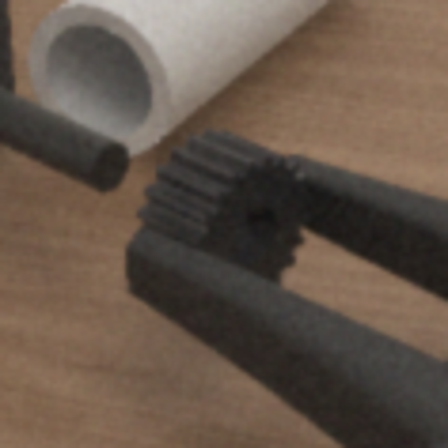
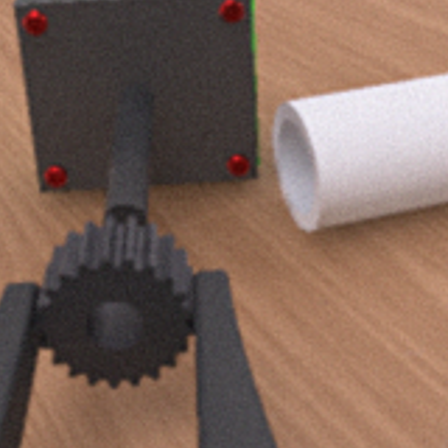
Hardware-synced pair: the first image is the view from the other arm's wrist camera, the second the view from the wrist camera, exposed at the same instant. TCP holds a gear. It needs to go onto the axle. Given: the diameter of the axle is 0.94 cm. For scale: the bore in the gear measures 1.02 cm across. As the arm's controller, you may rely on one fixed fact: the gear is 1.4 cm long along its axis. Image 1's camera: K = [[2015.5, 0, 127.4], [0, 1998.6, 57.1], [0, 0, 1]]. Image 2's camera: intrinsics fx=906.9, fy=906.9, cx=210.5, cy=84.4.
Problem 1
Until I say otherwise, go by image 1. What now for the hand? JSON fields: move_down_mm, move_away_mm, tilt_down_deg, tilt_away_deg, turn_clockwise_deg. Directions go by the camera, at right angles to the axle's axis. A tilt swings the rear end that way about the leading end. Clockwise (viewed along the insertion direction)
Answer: {"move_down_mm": 0.0, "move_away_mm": 0.0, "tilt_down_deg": 0, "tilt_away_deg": 0, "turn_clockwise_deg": 0}
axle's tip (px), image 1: [110, 167]
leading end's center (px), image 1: [193, 207]
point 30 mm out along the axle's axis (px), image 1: [238, 228]
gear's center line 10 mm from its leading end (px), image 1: [238, 228]
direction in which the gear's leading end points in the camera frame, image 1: [-0.70, -0.29, 0.65]
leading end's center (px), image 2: [119, 279]
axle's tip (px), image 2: [125, 223]
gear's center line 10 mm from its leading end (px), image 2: [116, 313]
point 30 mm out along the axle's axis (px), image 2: [116, 313]
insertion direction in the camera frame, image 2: [-0.04, -0.39, 0.92]
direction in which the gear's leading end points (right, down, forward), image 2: [-0.04, -0.39, 0.92]
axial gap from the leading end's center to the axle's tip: 20 mm
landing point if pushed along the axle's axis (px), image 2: [125, 223]
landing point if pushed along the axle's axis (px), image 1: [110, 167]
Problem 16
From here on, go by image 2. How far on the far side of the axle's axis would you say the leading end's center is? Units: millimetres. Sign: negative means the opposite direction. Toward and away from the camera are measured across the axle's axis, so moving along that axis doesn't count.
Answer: 0
